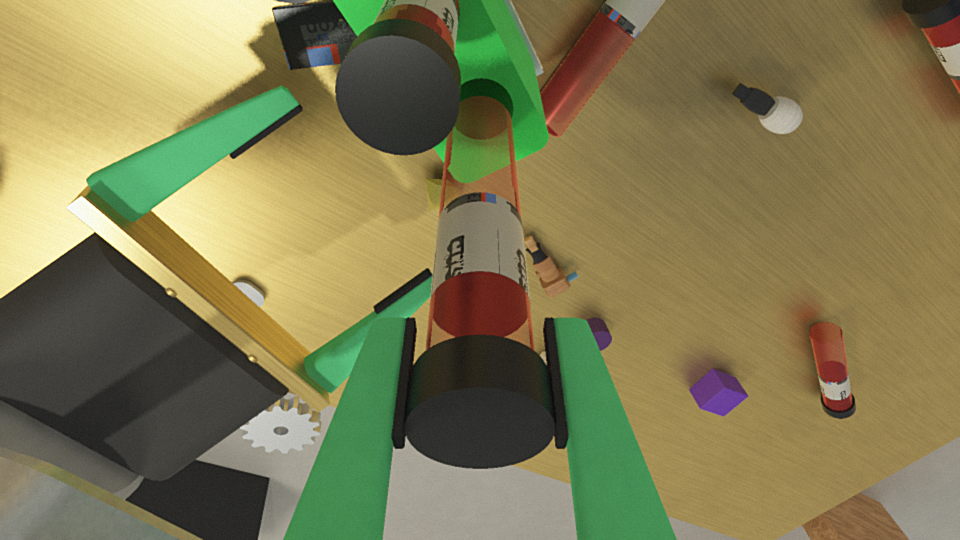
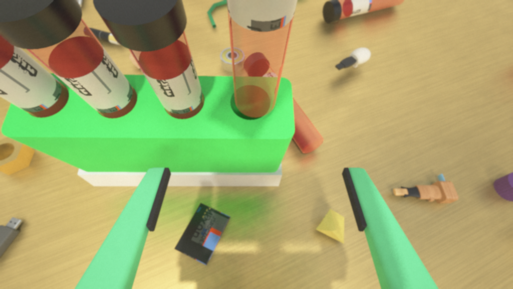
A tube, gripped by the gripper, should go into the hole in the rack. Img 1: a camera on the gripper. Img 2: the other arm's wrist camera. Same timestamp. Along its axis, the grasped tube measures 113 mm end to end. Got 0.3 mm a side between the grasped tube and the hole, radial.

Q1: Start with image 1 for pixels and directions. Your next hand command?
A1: Move the tube 3.0 mm toward the viewer. Then push it straight in.
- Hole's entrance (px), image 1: (481, 110)
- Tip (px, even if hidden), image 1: (480, 125)
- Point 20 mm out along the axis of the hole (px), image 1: (481, 138)
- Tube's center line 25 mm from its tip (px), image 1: (480, 164)
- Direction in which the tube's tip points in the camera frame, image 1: [0.00, -0.67, 0.75]
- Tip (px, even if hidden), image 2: (255, 99)
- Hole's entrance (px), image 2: (250, 102)
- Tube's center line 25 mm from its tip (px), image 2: (257, 69)
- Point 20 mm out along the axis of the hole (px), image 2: (251, 79)
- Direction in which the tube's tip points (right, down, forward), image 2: [-0.04, 0.36, 0.93]
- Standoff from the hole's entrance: 5.1 mm
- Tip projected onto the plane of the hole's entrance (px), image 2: (254, 104)
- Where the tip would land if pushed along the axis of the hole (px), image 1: (480, 118)
